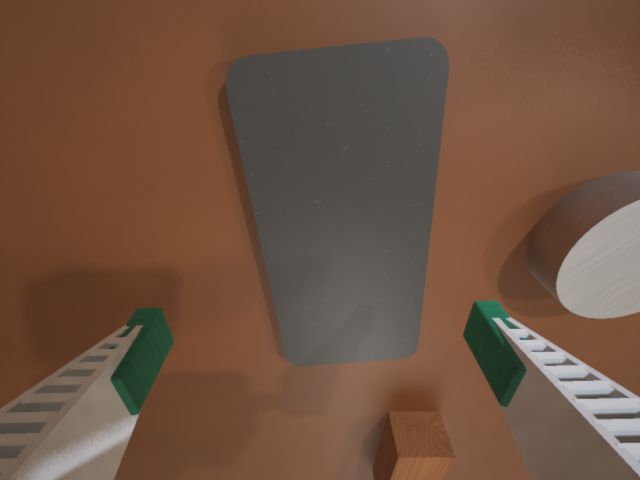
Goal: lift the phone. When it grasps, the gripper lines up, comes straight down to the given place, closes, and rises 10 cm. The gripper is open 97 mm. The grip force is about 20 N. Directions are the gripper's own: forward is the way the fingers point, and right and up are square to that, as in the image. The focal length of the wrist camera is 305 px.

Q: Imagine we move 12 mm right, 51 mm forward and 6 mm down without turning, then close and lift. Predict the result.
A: It's held firmly, and lifts cleanly.
